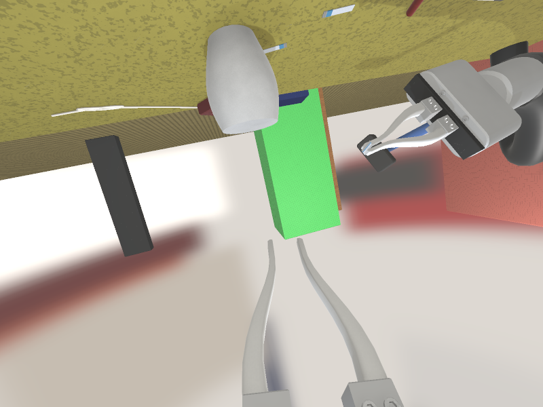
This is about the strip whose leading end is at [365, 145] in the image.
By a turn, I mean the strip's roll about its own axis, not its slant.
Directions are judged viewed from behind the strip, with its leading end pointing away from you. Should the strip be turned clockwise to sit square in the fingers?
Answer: no
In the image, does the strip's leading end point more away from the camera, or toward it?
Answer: toward
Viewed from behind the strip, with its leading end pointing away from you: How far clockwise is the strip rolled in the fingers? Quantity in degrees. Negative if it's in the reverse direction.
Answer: 17
